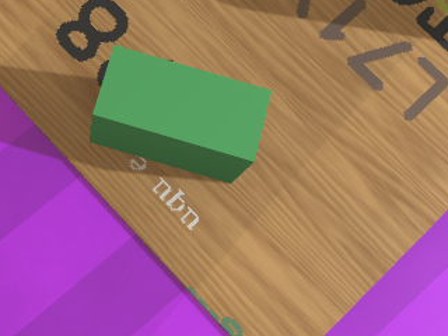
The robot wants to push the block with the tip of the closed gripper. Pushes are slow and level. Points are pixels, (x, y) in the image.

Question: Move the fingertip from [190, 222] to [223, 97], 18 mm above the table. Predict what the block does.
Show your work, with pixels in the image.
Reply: In the image, it goes mostly up.
The center of mass is at [175, 117].
The push's line passes right of the center of mass.
Pushing up, right of the center of mass, turns it counterclockwise.
Answer: It slides, and turns counterclockwise by about 45° (seen from above).
